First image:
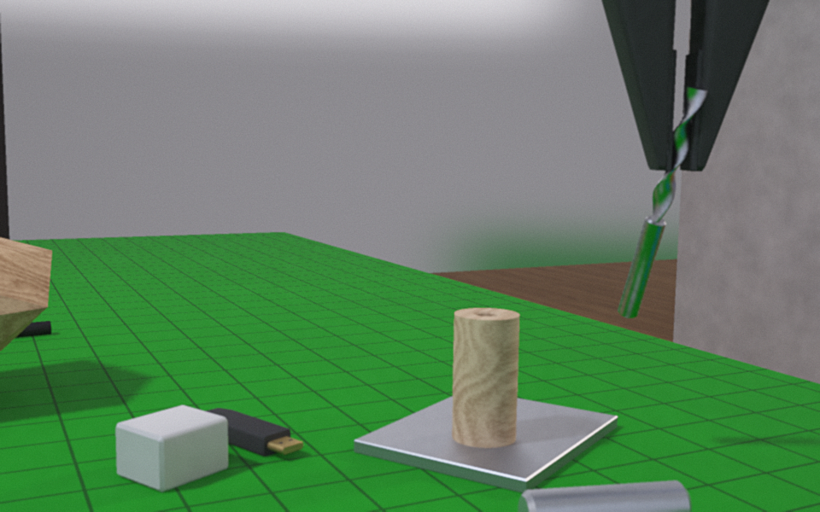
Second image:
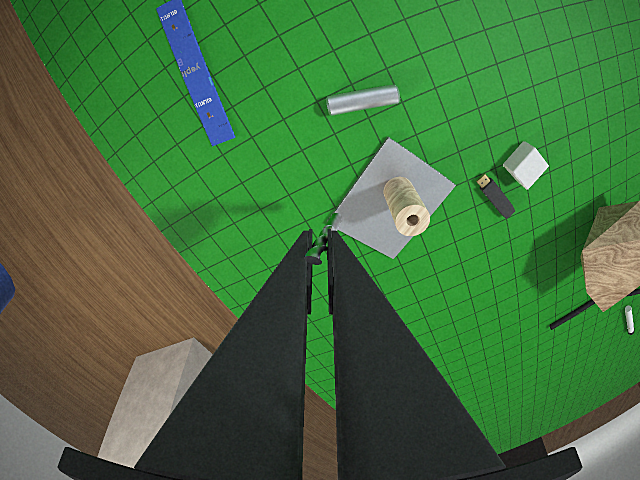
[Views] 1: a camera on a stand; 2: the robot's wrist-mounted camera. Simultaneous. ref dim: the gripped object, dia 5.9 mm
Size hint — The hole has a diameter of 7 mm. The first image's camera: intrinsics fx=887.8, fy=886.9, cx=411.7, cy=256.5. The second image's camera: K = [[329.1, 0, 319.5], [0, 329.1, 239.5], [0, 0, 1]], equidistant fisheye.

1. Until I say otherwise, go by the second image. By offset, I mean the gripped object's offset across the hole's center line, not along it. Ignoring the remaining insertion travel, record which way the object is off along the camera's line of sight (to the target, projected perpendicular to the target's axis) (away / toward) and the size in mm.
Toward, 15 mm

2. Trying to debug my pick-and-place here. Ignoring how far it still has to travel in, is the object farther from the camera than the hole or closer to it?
Closer

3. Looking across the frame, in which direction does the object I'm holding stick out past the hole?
To the left.

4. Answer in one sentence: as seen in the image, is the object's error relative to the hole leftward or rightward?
Its error is leftward.

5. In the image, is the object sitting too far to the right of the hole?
No

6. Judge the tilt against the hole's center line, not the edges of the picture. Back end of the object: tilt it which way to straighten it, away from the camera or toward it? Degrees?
Away from the camera, 20°

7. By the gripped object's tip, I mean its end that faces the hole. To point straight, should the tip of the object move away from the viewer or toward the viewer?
toward

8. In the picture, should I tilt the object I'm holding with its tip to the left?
Yes

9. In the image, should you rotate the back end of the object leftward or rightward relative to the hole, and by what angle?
Rightward, 3°

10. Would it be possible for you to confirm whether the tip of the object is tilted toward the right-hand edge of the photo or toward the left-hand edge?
It is tilted toward the right-hand edge.
